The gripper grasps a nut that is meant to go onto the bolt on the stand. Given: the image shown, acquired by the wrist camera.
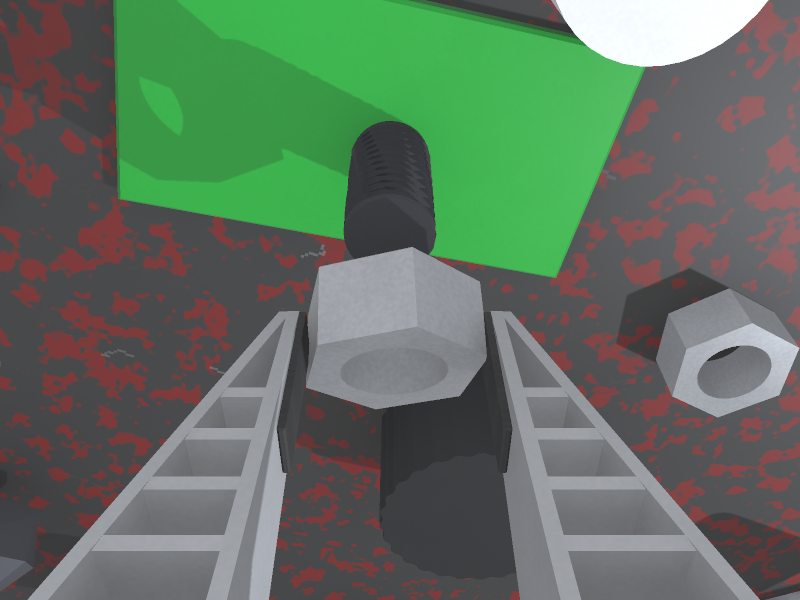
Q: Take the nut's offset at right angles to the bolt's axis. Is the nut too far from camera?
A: Yes
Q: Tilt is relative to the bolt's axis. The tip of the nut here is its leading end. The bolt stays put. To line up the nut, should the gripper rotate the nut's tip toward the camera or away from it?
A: Rotate the tip 22° away from the camera.
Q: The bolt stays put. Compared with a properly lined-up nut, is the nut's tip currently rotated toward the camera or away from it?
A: The tip is rotated 22° toward the camera.
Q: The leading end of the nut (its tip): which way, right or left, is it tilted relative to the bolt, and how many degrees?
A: Left, 2°
